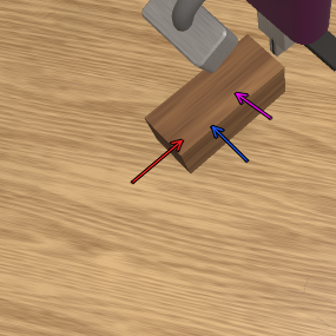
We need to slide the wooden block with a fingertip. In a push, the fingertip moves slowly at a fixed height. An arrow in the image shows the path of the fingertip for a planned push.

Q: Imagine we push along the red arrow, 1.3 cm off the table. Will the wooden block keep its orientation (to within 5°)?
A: Yes
